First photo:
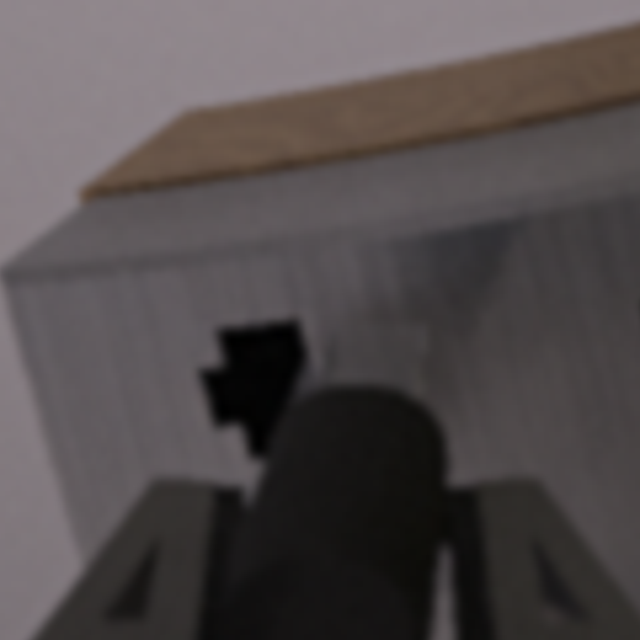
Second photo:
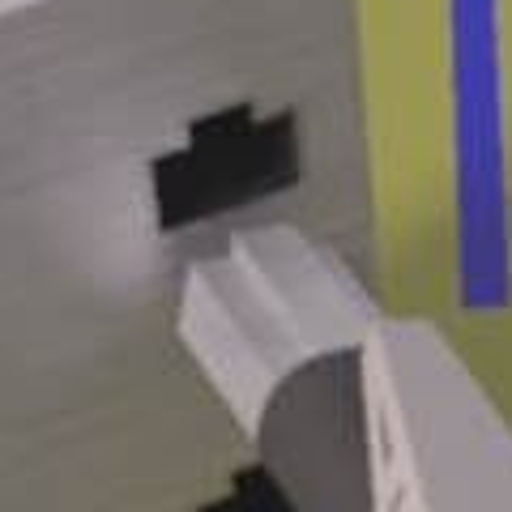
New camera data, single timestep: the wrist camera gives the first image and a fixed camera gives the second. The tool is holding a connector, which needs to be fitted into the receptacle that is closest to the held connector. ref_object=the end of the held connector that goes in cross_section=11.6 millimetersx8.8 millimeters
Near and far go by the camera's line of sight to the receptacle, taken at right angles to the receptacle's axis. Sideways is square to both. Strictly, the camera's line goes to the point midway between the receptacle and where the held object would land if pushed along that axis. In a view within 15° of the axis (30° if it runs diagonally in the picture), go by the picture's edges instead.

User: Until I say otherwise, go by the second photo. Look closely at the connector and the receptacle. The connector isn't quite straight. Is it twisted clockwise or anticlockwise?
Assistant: clockwise
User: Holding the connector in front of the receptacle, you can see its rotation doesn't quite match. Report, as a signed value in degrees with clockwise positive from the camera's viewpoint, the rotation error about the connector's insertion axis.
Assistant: +13 degrees
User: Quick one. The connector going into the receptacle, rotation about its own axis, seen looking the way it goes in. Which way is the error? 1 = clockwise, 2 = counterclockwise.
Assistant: 1
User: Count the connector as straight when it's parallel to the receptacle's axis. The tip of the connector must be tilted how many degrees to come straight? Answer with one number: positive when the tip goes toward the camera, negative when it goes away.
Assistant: -5°
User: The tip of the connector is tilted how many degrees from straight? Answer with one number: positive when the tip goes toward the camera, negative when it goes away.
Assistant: +5°
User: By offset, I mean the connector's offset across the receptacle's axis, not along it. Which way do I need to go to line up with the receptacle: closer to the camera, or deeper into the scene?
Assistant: Closer to the camera.
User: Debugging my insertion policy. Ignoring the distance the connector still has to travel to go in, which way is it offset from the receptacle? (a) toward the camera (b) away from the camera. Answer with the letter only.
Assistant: b
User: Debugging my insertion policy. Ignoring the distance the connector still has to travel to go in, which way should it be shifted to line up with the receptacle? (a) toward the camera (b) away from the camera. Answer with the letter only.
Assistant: a
